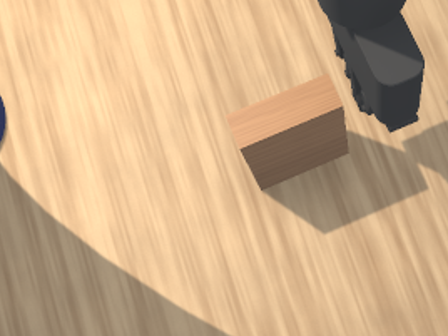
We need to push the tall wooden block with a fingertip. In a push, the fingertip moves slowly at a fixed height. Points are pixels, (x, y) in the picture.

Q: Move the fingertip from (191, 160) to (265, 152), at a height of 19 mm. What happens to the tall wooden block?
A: It slides along with almost no turn.

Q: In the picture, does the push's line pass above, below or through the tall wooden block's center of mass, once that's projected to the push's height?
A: Through it

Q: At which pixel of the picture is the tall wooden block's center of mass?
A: (292, 136)

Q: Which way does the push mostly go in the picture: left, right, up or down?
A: right
